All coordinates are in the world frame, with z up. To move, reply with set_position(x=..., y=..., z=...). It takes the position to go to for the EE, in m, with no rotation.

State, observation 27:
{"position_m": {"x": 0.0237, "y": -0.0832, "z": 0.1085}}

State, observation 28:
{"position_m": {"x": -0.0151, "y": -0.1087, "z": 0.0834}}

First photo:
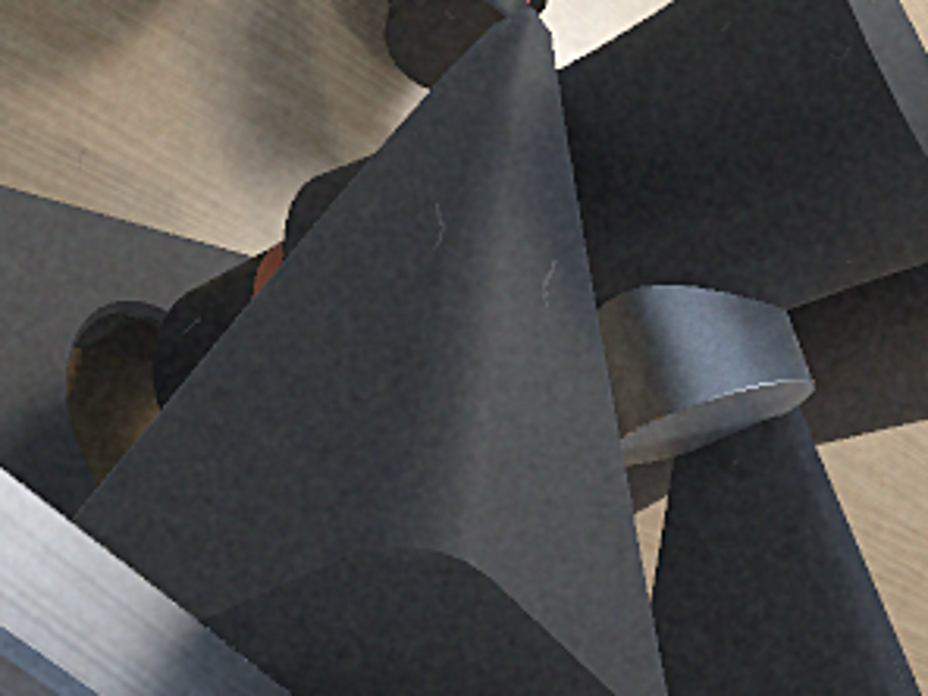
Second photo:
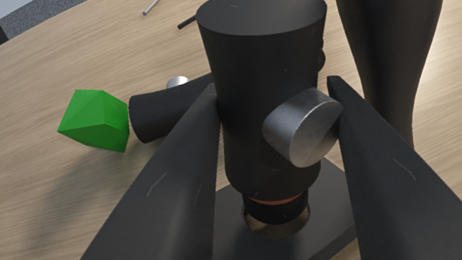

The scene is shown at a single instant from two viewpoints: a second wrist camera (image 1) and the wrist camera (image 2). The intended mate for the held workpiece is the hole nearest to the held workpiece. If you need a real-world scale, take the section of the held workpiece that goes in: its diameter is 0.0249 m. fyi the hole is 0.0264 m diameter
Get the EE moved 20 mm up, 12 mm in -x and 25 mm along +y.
set_position(x=-0.0271, y=-0.0837, z=0.1034)
